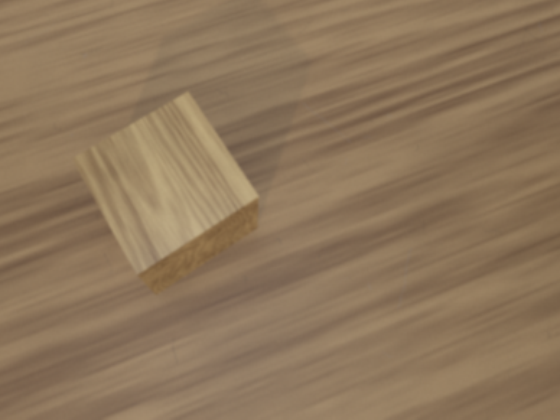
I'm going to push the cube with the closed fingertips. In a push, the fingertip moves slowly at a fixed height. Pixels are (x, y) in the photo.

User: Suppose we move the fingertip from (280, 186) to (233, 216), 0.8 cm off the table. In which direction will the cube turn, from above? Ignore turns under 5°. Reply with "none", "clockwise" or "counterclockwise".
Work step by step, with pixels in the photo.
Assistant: In the photo, it goes mostly left.
The center of mass is at (171, 196). Projected to the push's height, it's at (176, 207).
The push's line passes below the center of mass.
Pushing left, below the center of mass, turns it clockwise.
Answer: clockwise
